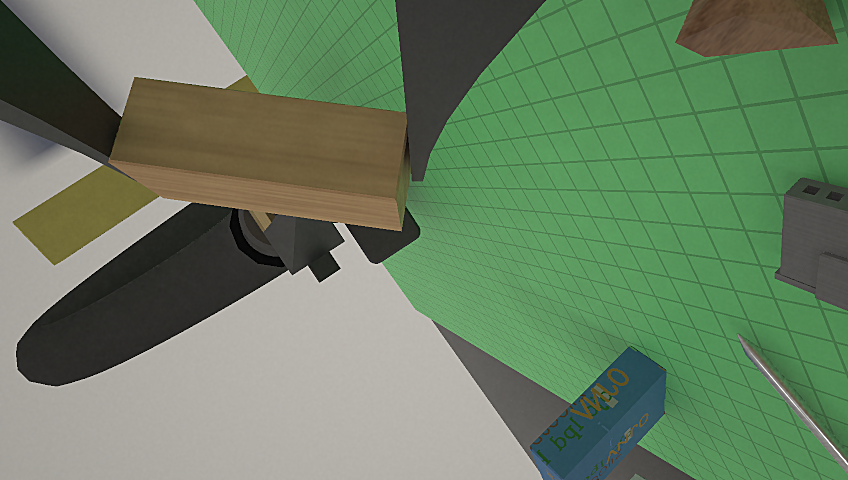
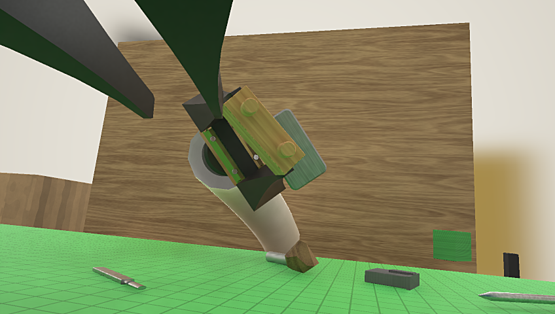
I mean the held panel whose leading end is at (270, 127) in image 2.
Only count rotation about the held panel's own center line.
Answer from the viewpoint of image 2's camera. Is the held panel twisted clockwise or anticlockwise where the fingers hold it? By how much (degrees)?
8 deg anticlockwise
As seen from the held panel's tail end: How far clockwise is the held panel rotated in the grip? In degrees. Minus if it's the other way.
8
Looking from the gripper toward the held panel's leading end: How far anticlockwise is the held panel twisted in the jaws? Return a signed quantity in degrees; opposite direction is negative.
-8
